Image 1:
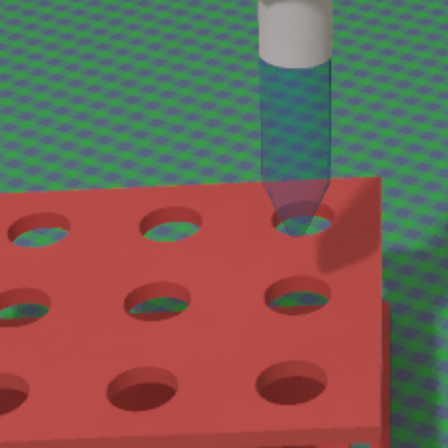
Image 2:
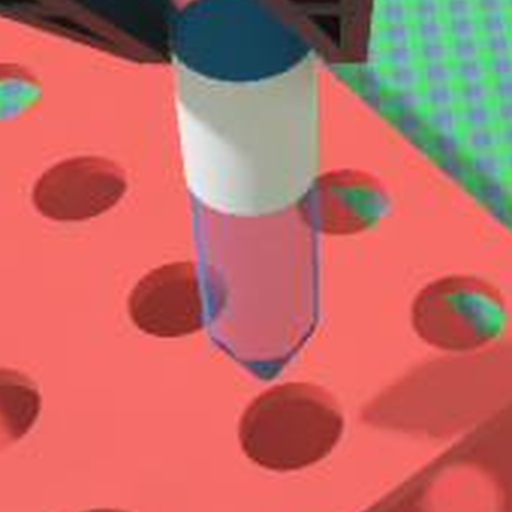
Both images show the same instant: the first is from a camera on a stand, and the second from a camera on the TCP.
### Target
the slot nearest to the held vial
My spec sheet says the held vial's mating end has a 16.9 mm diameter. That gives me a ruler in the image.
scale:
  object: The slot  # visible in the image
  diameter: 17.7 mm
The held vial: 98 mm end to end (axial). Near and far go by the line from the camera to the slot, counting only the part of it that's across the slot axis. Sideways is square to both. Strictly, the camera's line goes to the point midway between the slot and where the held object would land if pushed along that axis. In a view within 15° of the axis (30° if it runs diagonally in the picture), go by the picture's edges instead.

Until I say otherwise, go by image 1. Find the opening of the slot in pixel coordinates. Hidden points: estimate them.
[297, 295]
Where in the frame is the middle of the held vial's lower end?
[296, 233]
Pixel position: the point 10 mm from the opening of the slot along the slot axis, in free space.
[294, 263]
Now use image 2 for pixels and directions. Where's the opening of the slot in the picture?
[291, 425]
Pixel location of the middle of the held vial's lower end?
[266, 369]
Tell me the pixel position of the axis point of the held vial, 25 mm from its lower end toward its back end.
[259, 274]
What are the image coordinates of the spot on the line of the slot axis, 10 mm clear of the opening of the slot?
[284, 392]
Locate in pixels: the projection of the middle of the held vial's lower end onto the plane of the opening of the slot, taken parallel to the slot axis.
[282, 441]
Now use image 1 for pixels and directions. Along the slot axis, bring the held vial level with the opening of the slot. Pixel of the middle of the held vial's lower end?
[303, 301]
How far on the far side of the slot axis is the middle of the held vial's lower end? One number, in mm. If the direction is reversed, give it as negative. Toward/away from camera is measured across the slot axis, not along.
-3
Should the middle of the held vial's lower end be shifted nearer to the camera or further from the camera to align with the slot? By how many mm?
3 mm further
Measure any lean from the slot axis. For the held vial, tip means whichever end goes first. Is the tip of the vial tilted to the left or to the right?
The tip is tilted to the left.
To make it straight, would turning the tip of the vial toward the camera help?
No
